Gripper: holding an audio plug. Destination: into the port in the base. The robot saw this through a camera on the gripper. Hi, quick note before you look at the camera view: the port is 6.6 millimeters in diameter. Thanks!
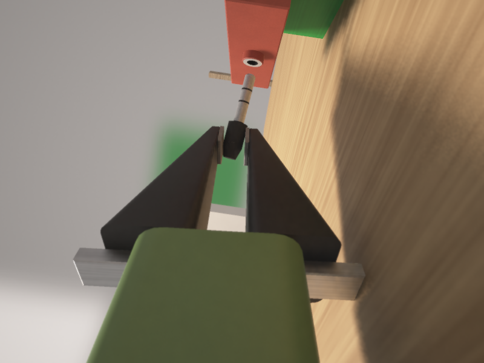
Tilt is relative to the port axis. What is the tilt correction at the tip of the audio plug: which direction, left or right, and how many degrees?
Left, 6°
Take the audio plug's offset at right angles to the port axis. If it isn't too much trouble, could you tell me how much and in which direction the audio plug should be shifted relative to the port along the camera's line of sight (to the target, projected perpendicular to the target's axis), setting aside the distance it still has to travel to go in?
4.4 mm toward the camera
